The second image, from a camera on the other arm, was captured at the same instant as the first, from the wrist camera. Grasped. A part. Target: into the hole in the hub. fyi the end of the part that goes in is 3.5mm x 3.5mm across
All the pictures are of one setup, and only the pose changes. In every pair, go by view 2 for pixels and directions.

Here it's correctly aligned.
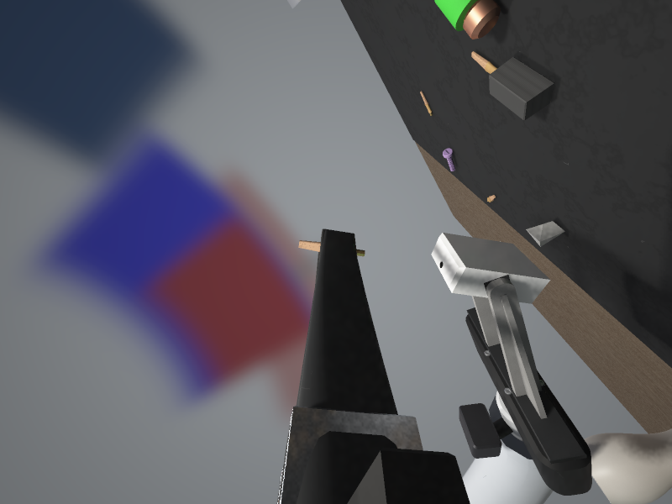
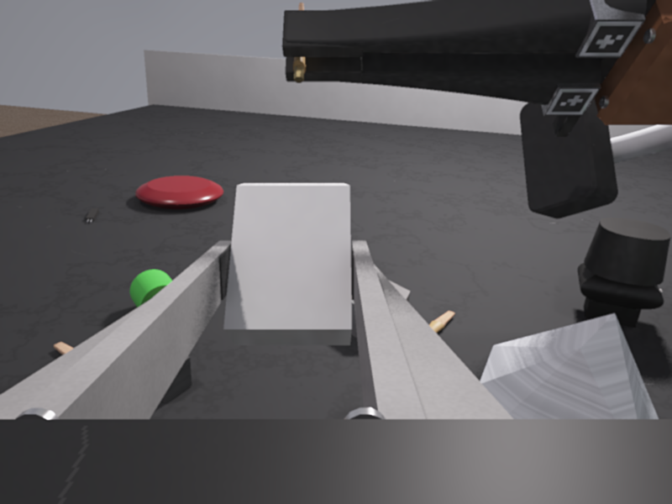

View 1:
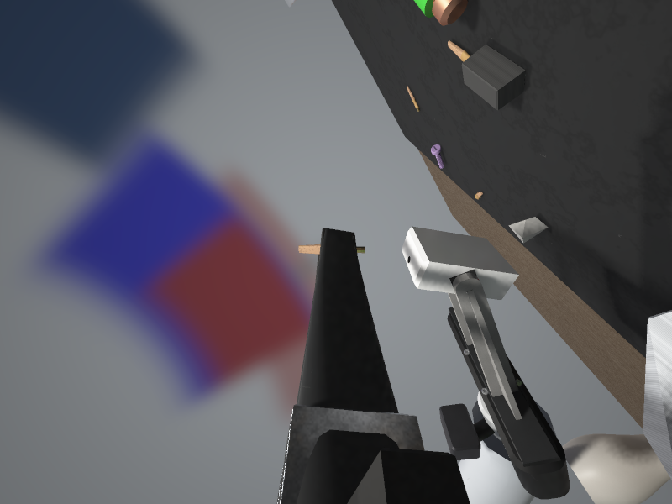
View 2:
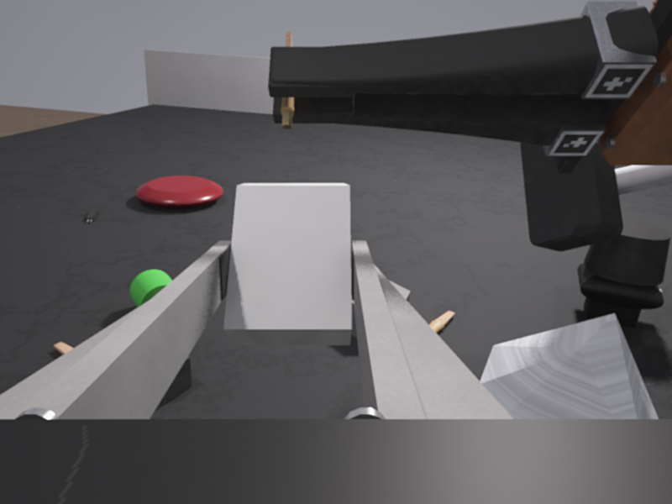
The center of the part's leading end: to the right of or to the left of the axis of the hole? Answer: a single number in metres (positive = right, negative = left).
-0.0034

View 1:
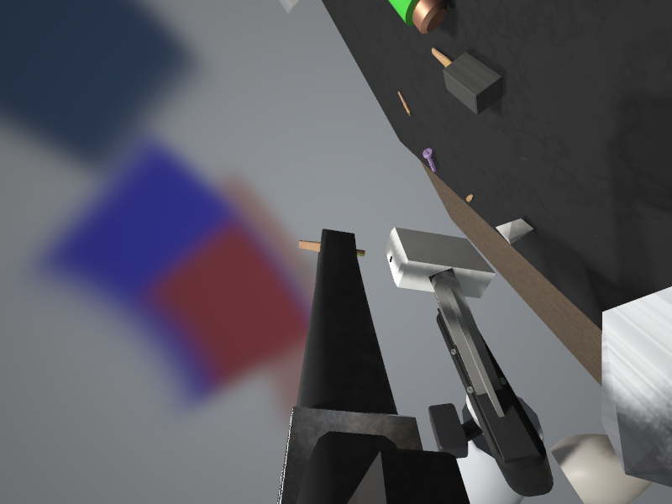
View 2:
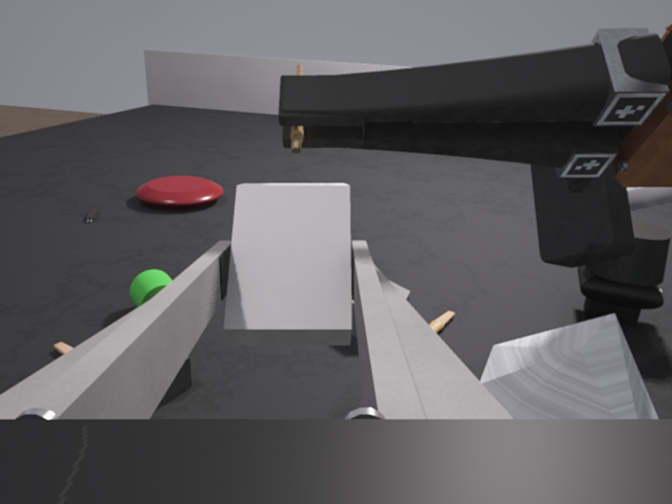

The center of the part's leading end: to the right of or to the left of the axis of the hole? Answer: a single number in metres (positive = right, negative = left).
0.0001
